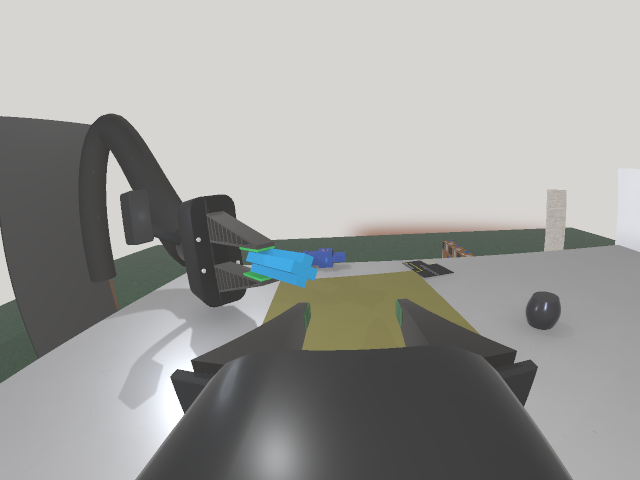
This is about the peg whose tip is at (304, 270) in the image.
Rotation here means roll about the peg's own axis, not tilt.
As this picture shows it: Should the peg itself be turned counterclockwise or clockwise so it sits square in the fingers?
Counterclockwise
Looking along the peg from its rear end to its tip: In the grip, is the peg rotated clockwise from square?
No
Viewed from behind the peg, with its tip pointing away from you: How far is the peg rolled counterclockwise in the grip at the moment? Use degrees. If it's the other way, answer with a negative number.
30
